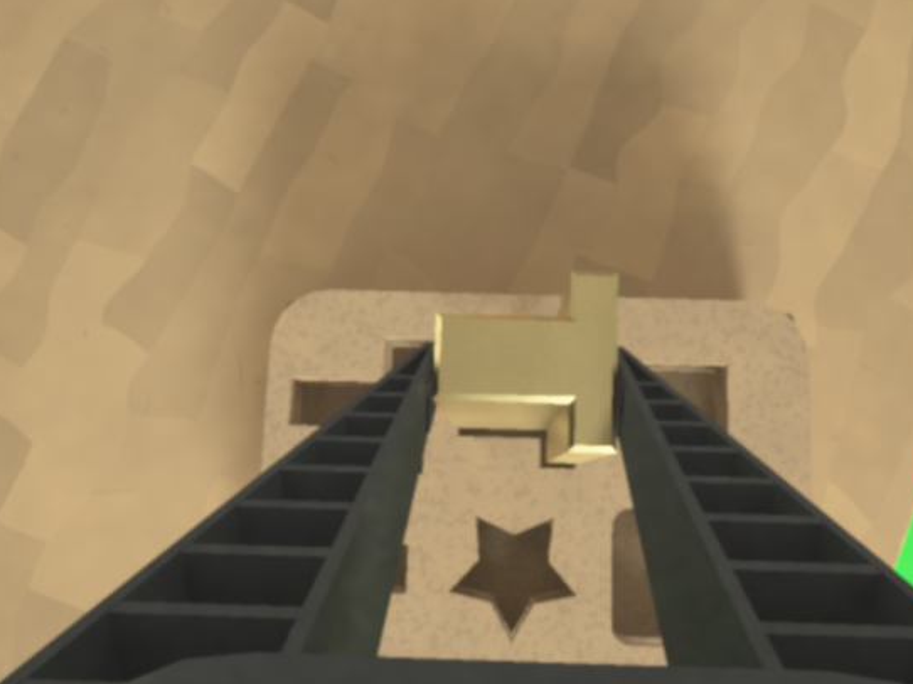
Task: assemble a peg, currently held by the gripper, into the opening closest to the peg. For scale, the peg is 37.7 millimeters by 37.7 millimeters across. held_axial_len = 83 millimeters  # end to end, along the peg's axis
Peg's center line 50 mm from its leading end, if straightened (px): (521, 379)
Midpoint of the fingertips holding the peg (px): (524, 366)
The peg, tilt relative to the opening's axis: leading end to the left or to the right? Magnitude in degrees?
Left, 0.3°
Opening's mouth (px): (517, 407)
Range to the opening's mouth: 26.4 cm
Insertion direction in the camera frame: [0.01, 0.14, 0.99]
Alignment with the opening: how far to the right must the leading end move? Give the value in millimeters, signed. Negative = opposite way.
0.0
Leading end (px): (518, 400)
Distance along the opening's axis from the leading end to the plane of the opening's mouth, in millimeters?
Unclear from nearly end-on: about 1 to 28 mm. A side view would help.
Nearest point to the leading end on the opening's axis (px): (518, 400)
